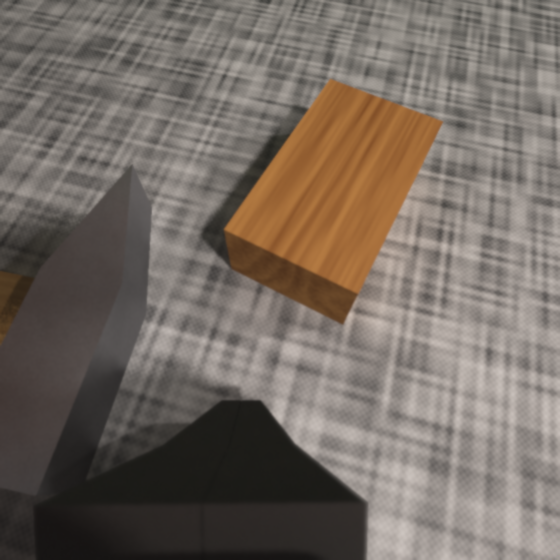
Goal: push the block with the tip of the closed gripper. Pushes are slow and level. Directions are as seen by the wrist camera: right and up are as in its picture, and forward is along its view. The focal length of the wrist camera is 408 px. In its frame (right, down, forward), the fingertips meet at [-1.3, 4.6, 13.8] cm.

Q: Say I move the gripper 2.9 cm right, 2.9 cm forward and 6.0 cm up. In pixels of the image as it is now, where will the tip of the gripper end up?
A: [318, 245]

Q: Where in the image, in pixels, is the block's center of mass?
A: [336, 196]

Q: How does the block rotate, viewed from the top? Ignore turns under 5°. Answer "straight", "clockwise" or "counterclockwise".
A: straight
